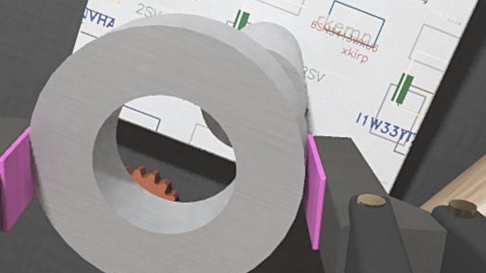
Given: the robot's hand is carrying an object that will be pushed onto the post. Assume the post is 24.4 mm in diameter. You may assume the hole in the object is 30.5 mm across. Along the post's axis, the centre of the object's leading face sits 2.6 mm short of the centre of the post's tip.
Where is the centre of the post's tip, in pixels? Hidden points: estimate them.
[252, 100]
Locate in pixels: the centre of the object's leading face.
[180, 141]
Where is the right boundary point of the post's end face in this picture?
[306, 101]
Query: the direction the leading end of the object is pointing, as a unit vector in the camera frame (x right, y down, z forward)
[0.13, -0.33, 0.93]
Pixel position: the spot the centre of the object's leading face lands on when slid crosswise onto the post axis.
[252, 103]
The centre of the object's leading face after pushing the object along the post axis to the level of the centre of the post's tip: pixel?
[182, 138]
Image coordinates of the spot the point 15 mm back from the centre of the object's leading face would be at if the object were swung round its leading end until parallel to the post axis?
[169, 159]
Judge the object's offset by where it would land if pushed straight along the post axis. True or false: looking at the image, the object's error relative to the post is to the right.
False
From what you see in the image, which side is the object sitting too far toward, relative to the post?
The left
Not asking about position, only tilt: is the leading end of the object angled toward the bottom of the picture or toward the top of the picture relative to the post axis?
Up
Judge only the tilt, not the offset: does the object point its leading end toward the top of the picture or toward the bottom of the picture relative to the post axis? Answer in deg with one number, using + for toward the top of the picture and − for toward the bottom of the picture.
4
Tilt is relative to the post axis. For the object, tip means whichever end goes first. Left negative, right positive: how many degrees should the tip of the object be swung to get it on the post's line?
-3°
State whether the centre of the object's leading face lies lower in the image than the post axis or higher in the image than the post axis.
Lower
